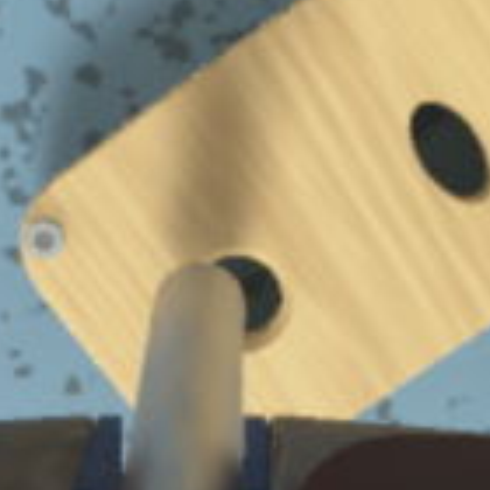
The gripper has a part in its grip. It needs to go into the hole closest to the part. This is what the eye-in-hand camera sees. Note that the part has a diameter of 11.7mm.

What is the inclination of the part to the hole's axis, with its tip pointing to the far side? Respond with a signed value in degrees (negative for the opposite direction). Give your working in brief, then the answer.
Tip at [198, 305]
30 mm back along its center line: [189, 402]
If it were straight, that would be at [189, 379]
The difference has a component of 22.9 px to the far side
At about 8.72 px/mm, that's 22.9 / 8.72 = 2.6 mm
Its tail end leans asin(2.6 / 30) = 5° that way, so its tip points to the near side
So: -5
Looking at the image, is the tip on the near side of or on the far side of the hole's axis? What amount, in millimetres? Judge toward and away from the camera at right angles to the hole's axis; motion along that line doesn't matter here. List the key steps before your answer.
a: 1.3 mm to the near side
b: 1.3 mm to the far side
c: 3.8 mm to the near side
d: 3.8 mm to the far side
Tip at [198, 305], hole at [238, 301]
Gap along the axis ≈ 8.2 mm
Pushed straight in, it lands at [201, 289]
Its miss has a component of 9.6 px to the near side
Scale that way ≈ 7.17 px/mm
Offset = 9.6 / 7.17 = 1.3 mm
So: a
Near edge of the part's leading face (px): [201, 262]
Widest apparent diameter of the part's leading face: 90 px
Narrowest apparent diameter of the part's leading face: 84 px
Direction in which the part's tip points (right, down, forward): [-0.12, -0.46, 0.88]
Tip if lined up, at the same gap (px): [237, 317]
